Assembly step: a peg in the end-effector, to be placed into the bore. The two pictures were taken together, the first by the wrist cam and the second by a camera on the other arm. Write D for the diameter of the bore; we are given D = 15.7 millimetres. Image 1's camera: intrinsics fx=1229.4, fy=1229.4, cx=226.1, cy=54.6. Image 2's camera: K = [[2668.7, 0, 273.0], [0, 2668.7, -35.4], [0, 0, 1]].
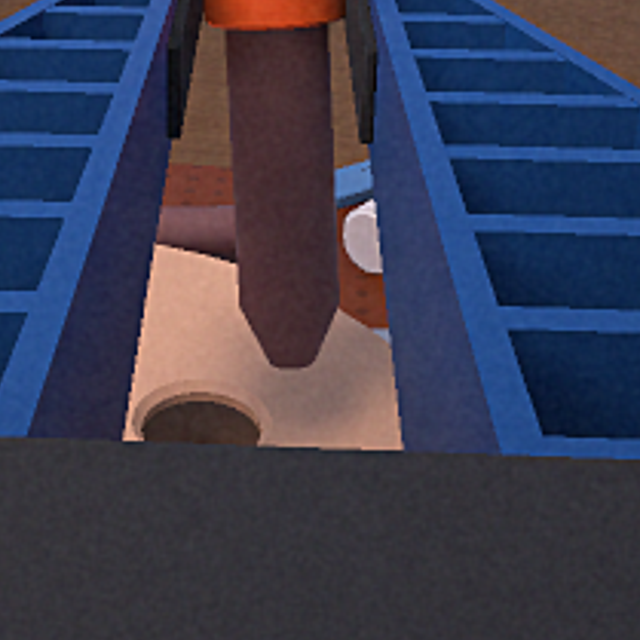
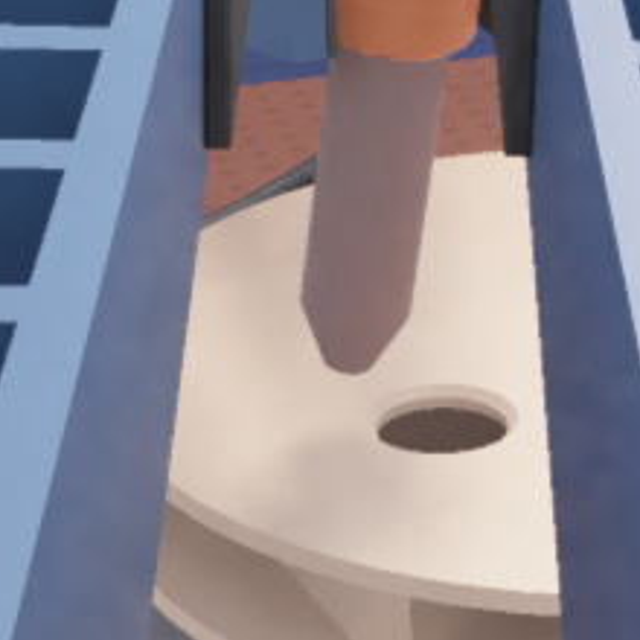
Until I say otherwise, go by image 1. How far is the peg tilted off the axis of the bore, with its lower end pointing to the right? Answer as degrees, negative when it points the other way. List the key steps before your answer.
Lower end at [292, 359]
30 mm back along its center line: [281, 131]
If it were straight, that would be at [304, 145]
The difference has a component of 22.9 px to the left
At about 8.2 px/mm, that's 22.9 / 8.2 = 2.8 mm
Its back end leans asin(2.8 / 30) = 5° that way, so its lower end points to the right
Answer: 5

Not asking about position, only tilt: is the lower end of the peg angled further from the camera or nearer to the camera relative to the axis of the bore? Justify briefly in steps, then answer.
If it were straight, the peg would be seen about 56° from end-on
It's seen about 67° from end-on
Its back end leans 67 - 56 = 11° further from the camera, so its lower end points nearer to the camera
Answer: Nearer

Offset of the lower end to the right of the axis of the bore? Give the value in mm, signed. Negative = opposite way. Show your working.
Lower end at [292, 359], bore at [201, 420]
Gap along the axis ≈ 9.7 mm
Pushed straight in, it lands at [288, 422]
Its miss has a component of 86.7 px to the right
Scale that way ≈ 7.65 px/mm
Offset = 86.7 / 7.65 = 11.3 mm
Answer: 11.3

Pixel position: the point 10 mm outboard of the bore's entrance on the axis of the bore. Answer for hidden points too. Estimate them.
[203, 354]

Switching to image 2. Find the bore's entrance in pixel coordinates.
[441, 417]

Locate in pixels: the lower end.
[348, 359]

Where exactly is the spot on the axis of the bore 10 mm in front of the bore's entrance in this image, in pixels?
[439, 340]

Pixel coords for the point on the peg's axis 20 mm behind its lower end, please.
[368, 211]

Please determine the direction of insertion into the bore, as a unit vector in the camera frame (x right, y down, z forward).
[0.04, 0.95, 0.30]

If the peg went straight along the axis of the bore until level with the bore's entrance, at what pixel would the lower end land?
[350, 435]

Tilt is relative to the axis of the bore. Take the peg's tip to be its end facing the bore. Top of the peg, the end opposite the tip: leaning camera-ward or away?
Camera-ward

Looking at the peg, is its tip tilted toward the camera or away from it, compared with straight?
away
